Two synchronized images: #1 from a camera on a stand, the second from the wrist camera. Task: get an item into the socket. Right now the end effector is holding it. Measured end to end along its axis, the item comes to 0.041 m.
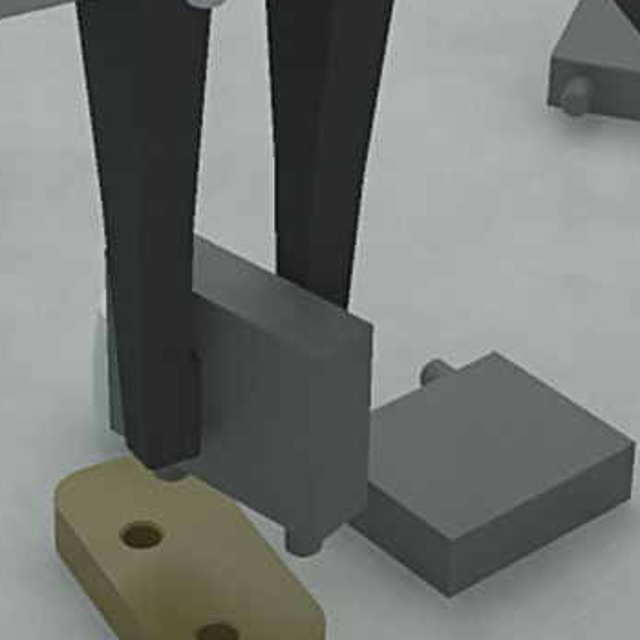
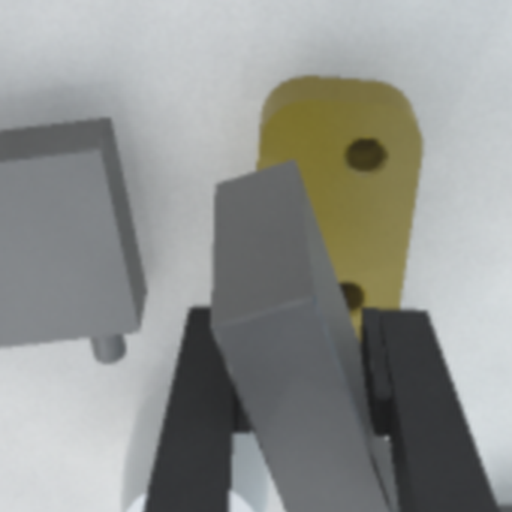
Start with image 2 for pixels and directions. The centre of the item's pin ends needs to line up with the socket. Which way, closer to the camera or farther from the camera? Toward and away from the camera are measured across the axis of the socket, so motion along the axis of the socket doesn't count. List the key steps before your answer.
Image 2: leading end at (296, 264), socket at (355, 230)
Image 1: leading end at (236, 509), socket at (178, 582)
Let g be the gap along the axis, d the offset away from image 2's camera, and s the offset to the right in image 2
s ≈ -9.4 mm
In image 2 it looks 3.6 mm out along the axis: 0.53 g + 0.85 d + 0.05 s = 3.6
In image 1 it looks 10.5 mm out along the axis: 0.78 g + 0.51 d - 0.37 s = 10.5
Solving: g = 9.9 mm, d = -1.4 mm
=> farther
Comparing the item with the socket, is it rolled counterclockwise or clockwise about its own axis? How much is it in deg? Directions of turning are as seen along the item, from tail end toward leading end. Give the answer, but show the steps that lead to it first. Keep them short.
Across its leading end, its midline runs from (278, 269) to (313, 258)
Matched to the socket, that would run from (277, 263) to (314, 265)
So it's rolled about 23° counterclockwise
=> counterclockwise, 23°
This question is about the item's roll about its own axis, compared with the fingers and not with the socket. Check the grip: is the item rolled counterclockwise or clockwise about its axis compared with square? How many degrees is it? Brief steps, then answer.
Across its leading end, its midline runs from (278, 269) to (313, 258)
Square in the fingers, that would run from (277, 264) to (314, 264)
So it's rolled about 19° counterclockwise
=> counterclockwise, 19°
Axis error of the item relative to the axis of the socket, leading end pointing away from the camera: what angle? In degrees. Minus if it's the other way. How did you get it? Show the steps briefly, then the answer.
Leading end at (296, 264)
30 mm back along its center line: (312, 396)
If it were straight, that would be at (302, 407)
The difference has a component of 9.8 px closer to the camera
At about 6.88 px/mm, that's 9.8 / 6.88 = 1.4 mm
Its tail end leans asin(1.4 / 30) = 3° that way, so its leading end points farther from the camera
=> 3
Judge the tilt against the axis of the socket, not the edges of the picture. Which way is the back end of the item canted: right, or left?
It's canted right.
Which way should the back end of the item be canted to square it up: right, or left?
It should be canted left.
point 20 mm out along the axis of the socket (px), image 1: (178, 472)
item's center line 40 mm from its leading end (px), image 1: (237, 290)
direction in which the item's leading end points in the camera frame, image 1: [-0.06, 0.83, 0.56]
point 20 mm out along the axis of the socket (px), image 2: (367, 308)
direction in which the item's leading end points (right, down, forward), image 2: [-0.03, -0.31, 0.95]
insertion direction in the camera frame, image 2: [0.00, -0.36, 0.93]
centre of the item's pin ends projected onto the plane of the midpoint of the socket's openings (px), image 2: (294, 228)
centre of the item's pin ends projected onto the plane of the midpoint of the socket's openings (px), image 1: (235, 562)
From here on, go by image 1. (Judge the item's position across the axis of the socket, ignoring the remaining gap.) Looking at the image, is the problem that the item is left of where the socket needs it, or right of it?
It's right of it.
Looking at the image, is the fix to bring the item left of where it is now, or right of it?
The fix is to bring it left.
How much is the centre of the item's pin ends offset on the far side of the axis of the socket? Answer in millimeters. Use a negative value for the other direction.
4.5
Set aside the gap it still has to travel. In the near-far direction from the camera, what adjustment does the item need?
Move it nearer the camera.
